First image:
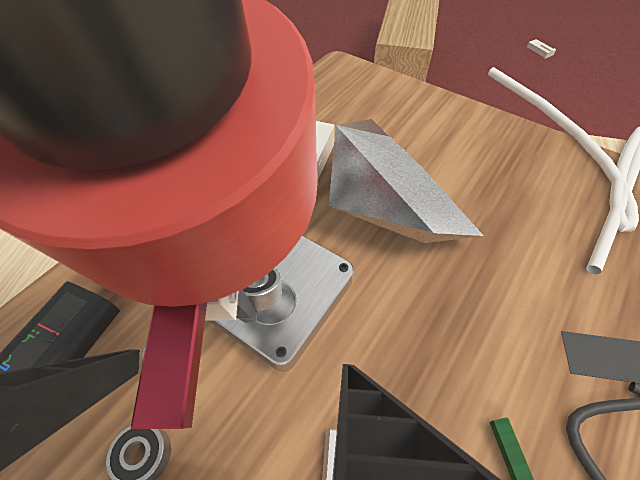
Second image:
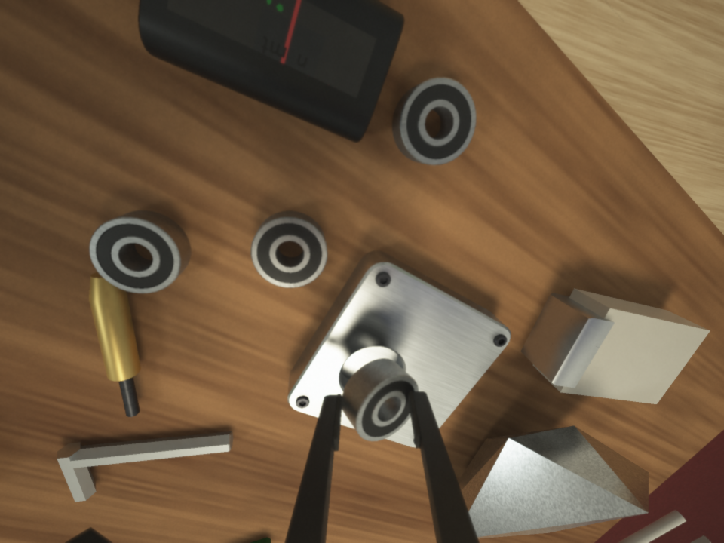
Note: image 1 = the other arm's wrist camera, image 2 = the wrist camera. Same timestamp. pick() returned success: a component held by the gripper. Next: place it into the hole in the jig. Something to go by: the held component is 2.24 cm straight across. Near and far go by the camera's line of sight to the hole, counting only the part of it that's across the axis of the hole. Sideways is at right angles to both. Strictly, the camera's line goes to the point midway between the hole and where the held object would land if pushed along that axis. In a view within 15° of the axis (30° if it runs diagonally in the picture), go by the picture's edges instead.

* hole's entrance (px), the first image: (271, 300)
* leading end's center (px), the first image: (257, 294)
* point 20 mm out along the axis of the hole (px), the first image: (265, 281)
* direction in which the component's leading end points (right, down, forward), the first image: [0.02, 0.83, 0.56]
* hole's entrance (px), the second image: (372, 375)
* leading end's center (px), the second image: (372, 389)
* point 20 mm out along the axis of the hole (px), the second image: (385, 419)
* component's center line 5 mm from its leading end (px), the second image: (381, 399)
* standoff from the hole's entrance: 11.9 mm
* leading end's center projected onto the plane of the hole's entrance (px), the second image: (366, 365)
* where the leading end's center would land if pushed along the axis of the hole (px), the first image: (261, 305)
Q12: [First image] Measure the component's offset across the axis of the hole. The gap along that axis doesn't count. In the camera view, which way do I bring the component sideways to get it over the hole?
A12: To the right
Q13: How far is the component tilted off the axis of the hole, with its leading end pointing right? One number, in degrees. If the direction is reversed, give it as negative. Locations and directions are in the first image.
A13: -6.8
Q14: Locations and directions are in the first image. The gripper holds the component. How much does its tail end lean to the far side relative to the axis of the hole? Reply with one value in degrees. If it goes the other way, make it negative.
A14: +20.1
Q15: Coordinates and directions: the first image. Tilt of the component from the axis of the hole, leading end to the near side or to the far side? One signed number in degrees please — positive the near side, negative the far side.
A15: +20.1
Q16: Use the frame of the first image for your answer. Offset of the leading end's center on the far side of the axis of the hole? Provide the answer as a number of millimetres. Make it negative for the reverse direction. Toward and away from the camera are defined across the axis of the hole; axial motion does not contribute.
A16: -0.5
